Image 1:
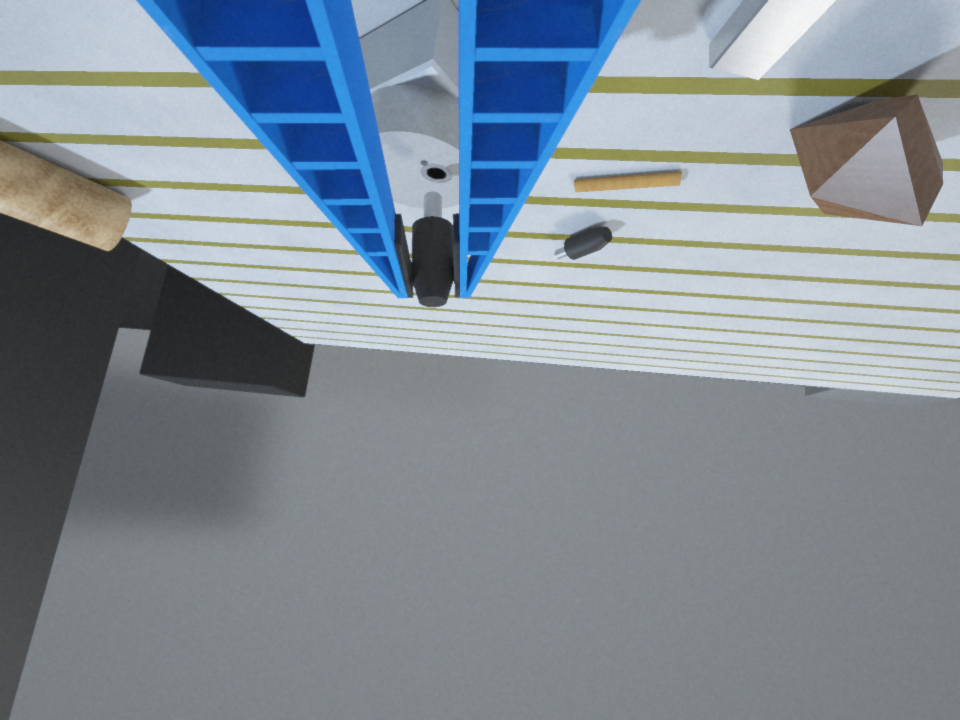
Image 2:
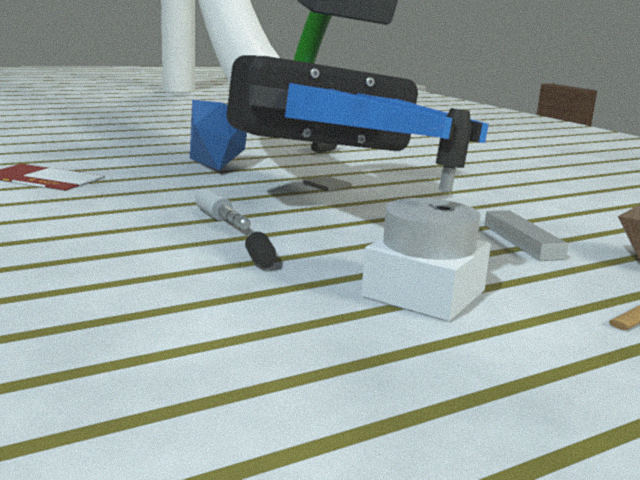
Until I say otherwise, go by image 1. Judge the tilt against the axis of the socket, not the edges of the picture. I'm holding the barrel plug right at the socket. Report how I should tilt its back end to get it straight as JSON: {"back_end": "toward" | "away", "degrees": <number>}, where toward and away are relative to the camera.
{"back_end": "away", "degrees": 5.2}
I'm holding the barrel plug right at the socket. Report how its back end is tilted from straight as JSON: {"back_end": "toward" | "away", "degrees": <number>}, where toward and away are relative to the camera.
{"back_end": "toward", "degrees": 5.2}
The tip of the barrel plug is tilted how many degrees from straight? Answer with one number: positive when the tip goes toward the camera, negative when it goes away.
-5.2°
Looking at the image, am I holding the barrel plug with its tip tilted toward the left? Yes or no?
Yes
